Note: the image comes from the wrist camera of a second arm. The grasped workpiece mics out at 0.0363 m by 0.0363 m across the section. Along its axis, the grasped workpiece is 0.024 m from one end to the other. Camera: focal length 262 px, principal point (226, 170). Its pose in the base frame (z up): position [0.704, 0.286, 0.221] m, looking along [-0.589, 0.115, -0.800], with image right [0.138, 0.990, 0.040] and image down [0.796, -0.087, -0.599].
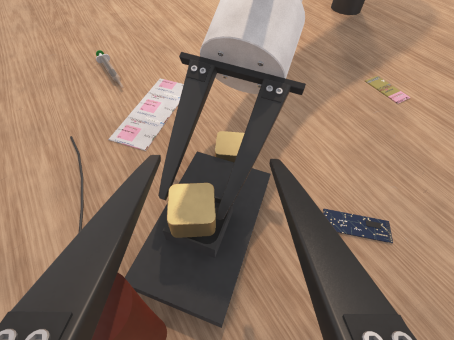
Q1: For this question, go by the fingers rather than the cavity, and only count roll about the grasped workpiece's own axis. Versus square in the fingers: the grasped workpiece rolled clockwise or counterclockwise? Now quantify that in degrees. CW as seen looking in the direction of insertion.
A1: Counterclockwise, 24°
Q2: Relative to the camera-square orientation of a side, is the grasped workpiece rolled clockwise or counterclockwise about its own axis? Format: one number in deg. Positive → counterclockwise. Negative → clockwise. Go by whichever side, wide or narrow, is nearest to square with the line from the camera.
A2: -7
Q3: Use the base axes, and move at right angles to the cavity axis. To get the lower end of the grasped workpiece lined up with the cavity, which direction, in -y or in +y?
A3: +y
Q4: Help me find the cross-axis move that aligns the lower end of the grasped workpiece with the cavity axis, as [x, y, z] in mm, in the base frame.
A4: [-0.9, 5.3, 0.0]
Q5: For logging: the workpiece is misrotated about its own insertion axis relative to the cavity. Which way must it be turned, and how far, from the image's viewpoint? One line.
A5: clockwise 24 degrees
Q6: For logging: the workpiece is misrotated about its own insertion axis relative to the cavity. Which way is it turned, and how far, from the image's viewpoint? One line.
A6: counterclockwise 24 degrees
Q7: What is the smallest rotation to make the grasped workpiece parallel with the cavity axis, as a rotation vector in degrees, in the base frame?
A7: [0, 0, 0]
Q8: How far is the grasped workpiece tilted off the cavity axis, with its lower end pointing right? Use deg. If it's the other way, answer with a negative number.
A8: 0
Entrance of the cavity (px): (199, 215)
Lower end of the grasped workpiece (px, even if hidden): (193, 216)
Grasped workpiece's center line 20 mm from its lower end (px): (191, 205)
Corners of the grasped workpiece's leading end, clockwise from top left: (173, 199), (213, 197), (215, 235), (171, 237)
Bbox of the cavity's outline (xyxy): [165, 188, 231, 247]
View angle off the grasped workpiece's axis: 27°
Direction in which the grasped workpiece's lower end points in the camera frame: [-0.04, 0.60, 0.80]
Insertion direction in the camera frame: [-0.04, 0.60, 0.80]
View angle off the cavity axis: 27°
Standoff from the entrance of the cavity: 1.2 mm
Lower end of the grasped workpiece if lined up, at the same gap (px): (199, 215)
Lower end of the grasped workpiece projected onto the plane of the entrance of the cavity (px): (193, 217)
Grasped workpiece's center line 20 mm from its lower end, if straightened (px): (191, 205)
